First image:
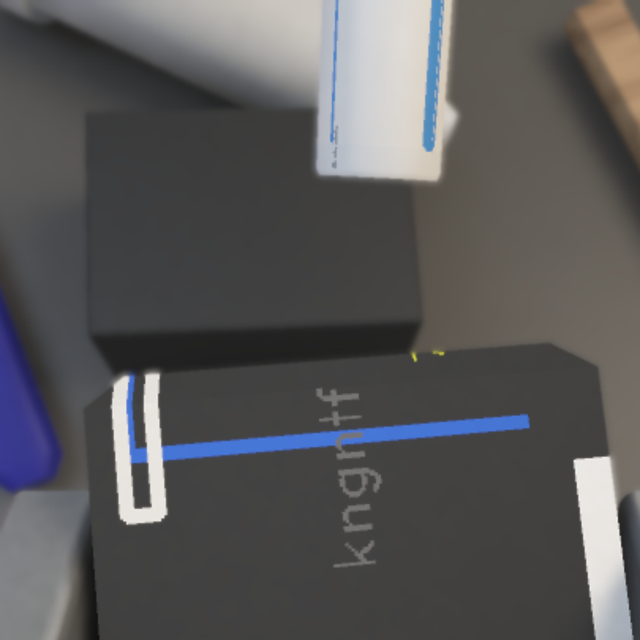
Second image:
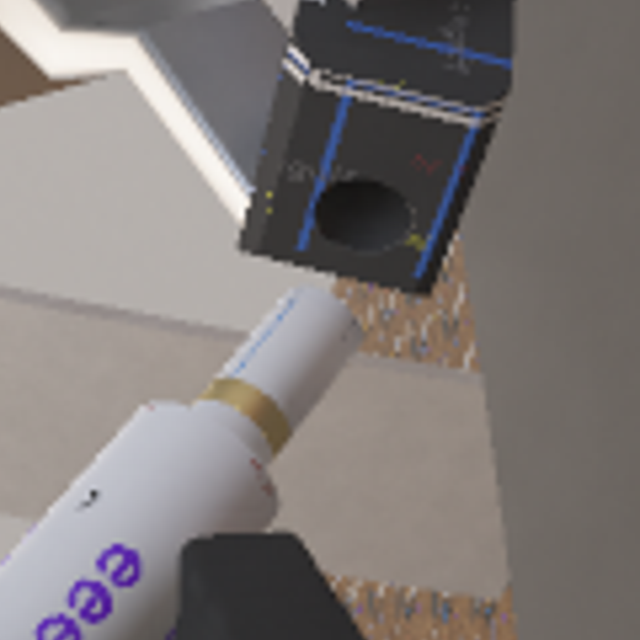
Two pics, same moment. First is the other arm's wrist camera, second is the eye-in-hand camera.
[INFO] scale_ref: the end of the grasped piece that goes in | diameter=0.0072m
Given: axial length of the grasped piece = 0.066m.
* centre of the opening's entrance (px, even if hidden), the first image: (386, 381)
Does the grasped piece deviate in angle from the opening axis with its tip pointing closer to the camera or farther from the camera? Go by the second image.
closer
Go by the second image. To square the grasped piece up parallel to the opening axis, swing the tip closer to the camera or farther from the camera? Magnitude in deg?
4.1° farther
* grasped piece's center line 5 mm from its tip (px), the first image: (382, 86)
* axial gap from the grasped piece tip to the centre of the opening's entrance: 12 mm
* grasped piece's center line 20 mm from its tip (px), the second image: (176, 500)
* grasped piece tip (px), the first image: (377, 178)
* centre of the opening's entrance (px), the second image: (363, 216)
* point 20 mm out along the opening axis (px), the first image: (352, 57)
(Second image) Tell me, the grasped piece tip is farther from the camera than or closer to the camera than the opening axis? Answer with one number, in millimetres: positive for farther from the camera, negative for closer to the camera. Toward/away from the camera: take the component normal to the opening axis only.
0
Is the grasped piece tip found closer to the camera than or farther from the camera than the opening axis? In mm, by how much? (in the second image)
0 mm
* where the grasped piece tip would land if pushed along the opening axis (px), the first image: (398, 375)
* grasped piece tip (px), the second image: (323, 319)
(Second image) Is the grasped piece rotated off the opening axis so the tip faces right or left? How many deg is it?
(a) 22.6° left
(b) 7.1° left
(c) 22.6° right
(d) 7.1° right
c
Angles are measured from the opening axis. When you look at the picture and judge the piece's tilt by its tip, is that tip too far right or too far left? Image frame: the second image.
The tip is too far right.
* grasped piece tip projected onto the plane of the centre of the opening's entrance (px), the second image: (343, 216)
